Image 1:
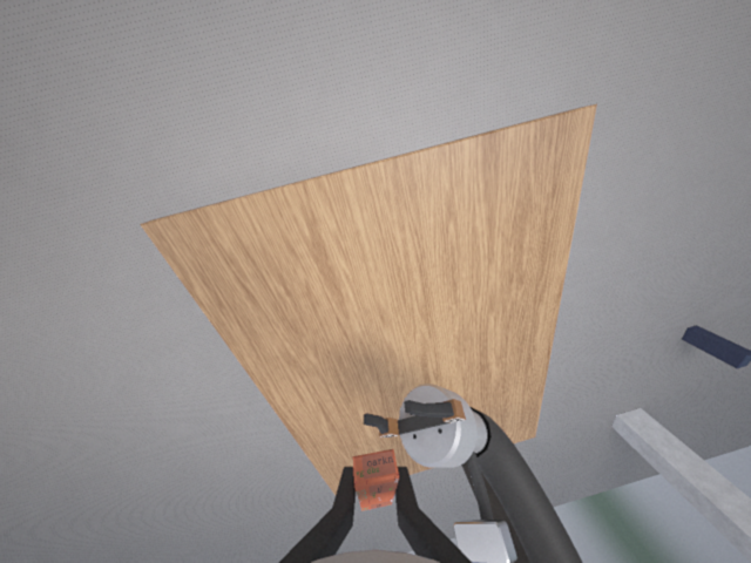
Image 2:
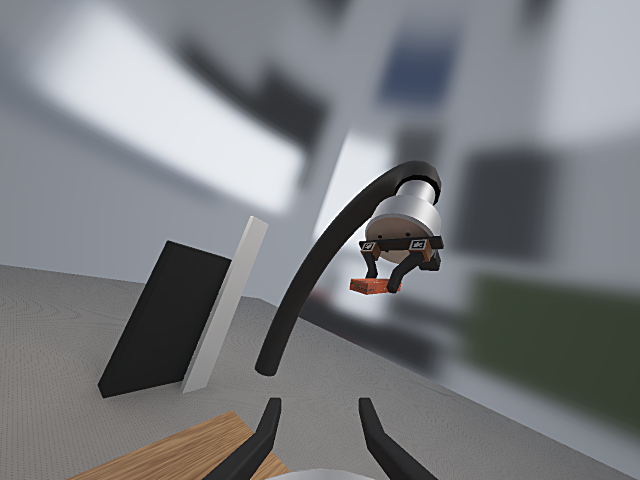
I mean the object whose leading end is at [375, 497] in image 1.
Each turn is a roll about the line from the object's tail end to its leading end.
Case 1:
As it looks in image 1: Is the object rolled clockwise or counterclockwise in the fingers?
Counterclockwise
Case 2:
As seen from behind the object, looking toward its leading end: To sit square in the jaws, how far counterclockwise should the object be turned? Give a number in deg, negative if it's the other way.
-9
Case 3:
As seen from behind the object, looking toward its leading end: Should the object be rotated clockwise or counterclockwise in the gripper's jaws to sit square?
Clockwise
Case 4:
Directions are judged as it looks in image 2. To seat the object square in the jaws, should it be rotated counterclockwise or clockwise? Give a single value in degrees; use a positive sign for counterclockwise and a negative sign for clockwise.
+9
